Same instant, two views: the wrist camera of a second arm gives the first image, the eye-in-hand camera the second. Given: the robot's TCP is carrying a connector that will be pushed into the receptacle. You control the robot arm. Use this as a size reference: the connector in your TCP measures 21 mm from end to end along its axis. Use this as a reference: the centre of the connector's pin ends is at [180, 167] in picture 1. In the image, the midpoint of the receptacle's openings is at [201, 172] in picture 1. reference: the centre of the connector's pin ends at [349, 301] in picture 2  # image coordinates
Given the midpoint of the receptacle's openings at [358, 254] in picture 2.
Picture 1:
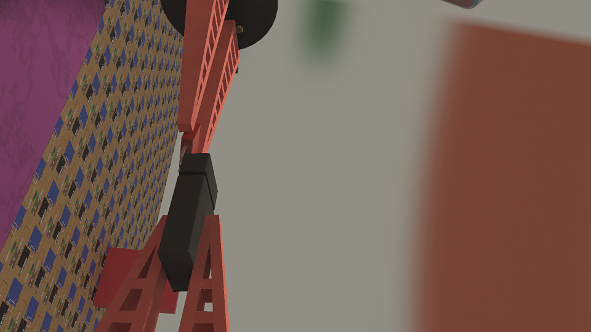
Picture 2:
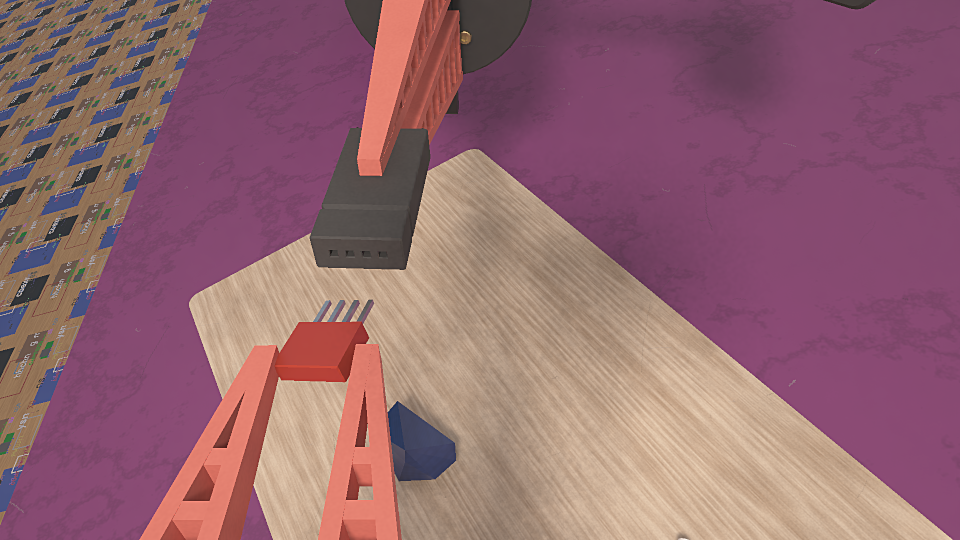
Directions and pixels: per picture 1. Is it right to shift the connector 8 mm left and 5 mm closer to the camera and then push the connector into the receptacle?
Not yet. That move goes the wrong way. Swing the connector's rear end 5.9° left and 9.0° closer to the camera, pivoting on its leading end. Twist it 13.3° clockwise, as seen from its rear end. Move the connector 8 mm right and 5 mm closer to the camera. Then push it straight in.
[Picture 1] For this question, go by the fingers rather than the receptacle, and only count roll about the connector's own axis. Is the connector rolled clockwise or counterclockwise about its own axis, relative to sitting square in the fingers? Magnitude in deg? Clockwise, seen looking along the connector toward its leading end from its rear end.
12.9° counterclockwise
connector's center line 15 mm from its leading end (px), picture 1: [190, 146]
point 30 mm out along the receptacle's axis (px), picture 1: [212, 120]
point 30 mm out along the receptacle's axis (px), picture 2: [325, 365]
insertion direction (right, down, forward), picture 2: [0.08, -0.69, 0.72]
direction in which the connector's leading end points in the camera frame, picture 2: [0.26, -0.64, 0.72]
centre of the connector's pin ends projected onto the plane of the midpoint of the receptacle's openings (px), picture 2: [354, 284]
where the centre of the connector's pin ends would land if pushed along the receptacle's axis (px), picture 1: [177, 177]
